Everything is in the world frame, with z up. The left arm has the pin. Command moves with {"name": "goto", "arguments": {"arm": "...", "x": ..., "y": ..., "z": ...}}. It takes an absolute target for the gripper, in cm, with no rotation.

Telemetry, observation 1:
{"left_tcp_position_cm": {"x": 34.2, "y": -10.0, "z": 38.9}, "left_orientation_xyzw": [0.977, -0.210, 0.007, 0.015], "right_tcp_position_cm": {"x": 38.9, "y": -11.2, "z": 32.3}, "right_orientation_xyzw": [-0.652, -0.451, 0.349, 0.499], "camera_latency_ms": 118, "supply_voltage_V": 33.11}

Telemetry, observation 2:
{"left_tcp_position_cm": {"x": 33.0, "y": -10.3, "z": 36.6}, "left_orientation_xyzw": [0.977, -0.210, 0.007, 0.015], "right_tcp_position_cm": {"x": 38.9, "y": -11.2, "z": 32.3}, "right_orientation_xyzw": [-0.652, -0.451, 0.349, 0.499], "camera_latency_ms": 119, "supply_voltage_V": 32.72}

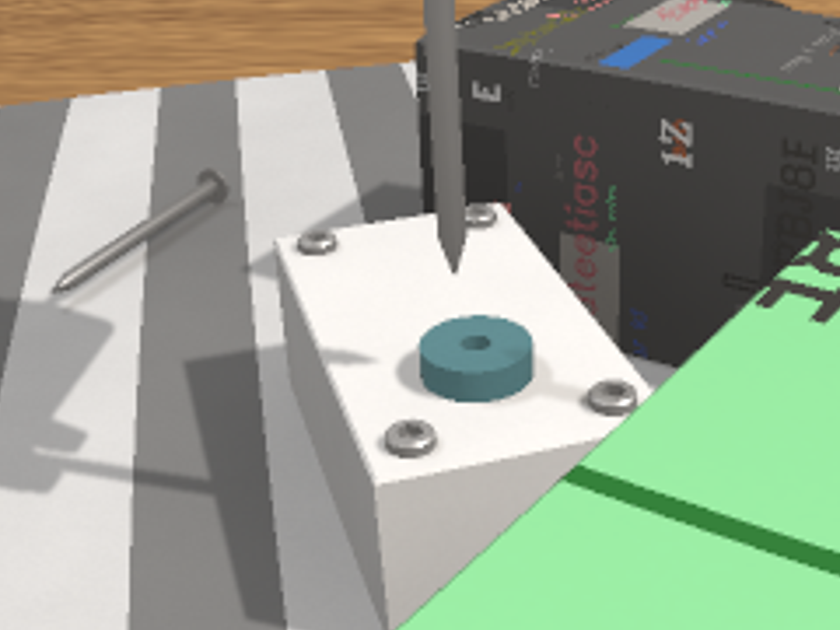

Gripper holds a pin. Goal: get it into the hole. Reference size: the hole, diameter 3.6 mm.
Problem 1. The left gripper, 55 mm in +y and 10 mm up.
{"name": "goto", "arguments": {"arm": "left", "x": 33.0, "y": -4.8, "z": 37.6}}
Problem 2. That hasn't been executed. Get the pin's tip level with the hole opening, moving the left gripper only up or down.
{"name": "goto", "arguments": {"arm": "left", "x": 33.0, "y": -10.3, "z": 35.7}}
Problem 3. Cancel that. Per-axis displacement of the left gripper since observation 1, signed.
{"x": -1.2, "y": -0.3, "z": -2.3}
